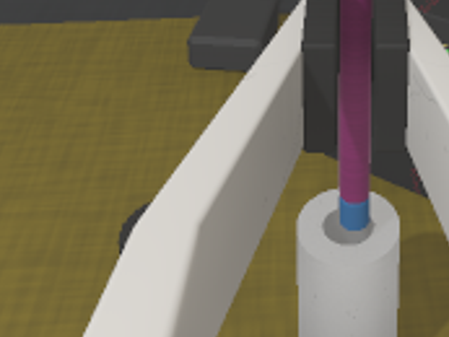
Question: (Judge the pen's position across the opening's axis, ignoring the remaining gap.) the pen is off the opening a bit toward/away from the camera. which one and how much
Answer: toward, 3.2 mm
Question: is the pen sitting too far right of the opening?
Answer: yes
